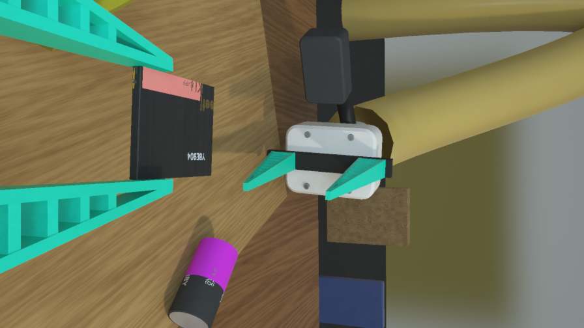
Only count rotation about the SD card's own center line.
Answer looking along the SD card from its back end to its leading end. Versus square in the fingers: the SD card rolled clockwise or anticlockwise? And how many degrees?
Clockwise, 2°
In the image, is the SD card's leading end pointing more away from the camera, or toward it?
Away
